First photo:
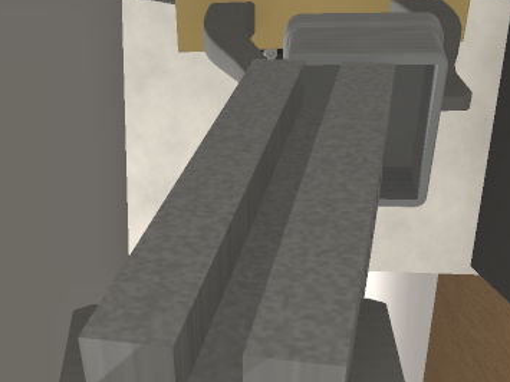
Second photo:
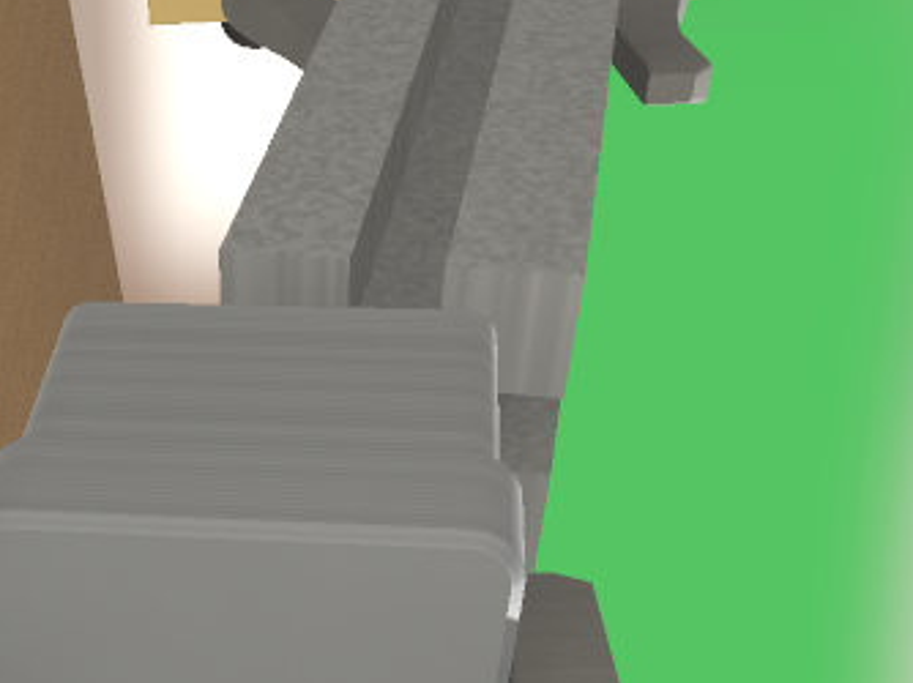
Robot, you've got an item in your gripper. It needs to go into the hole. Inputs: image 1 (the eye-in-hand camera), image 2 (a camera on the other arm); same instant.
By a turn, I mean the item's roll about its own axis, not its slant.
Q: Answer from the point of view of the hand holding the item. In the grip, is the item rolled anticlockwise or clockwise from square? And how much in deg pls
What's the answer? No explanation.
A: 0.1° anticlockwise
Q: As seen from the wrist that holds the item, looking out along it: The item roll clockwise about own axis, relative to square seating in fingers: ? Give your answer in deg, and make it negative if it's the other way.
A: -0.1
